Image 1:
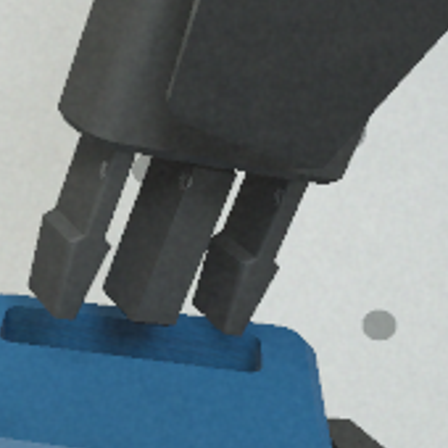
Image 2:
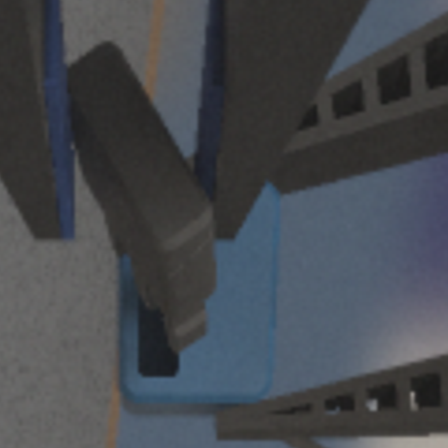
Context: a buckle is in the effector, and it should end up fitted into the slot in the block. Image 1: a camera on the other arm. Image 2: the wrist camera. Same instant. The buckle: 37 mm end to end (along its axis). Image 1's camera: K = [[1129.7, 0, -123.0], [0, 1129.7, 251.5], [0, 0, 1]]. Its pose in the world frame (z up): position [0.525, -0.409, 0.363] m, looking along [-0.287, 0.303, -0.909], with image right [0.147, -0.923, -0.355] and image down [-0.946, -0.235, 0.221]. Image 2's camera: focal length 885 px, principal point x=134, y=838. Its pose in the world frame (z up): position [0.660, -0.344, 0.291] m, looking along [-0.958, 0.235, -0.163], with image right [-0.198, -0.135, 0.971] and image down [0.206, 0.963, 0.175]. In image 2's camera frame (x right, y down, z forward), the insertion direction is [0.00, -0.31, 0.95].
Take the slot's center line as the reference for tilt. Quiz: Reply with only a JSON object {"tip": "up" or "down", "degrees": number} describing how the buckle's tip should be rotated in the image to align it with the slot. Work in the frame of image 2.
{"tip": "up", "degrees": 14}
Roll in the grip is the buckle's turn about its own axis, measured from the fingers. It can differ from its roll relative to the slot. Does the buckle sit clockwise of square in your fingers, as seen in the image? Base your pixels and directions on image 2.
No
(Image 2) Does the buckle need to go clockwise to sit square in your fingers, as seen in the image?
Yes
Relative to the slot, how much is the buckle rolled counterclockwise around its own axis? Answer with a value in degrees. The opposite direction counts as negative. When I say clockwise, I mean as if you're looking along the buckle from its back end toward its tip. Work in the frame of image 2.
+32
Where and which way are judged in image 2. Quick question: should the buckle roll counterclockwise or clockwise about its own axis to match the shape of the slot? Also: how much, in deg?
32° clockwise
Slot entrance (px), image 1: x=128, y=337
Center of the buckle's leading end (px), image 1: x=136, y=310
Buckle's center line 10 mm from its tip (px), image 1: x=172, y=219
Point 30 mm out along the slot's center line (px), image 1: x=161, y=43
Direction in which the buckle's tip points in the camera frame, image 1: [-0.26, 0.89, 0.38]
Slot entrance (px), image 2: x=159, y=297
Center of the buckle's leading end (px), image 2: x=159, y=290
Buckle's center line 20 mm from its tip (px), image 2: x=147, y=219
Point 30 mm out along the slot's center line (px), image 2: x=164, y=242
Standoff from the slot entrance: 3.1 mm
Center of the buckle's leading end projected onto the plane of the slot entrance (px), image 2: x=159, y=295
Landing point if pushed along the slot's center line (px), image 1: x=132, y=338
